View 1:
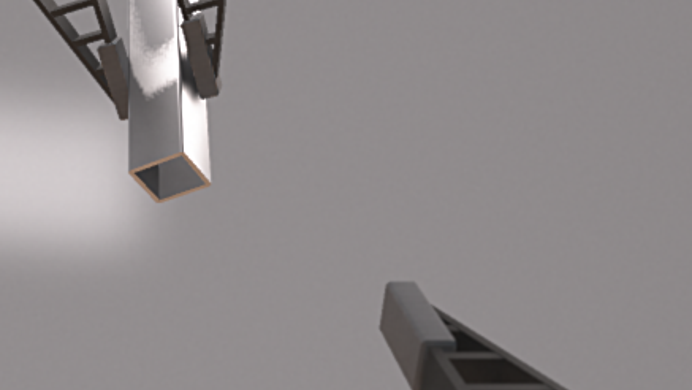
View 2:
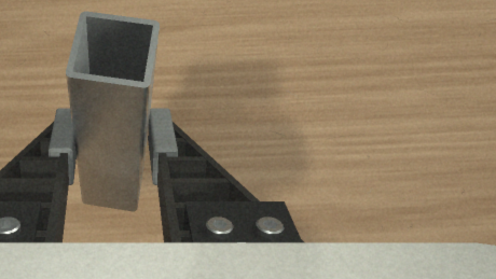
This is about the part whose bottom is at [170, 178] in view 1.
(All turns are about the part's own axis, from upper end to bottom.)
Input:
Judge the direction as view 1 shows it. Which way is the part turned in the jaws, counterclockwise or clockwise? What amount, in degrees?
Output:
counterclockwise, 9.6°

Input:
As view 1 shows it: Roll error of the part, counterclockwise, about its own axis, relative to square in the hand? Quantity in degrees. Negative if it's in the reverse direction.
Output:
9.6

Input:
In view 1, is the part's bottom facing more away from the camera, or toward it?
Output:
toward
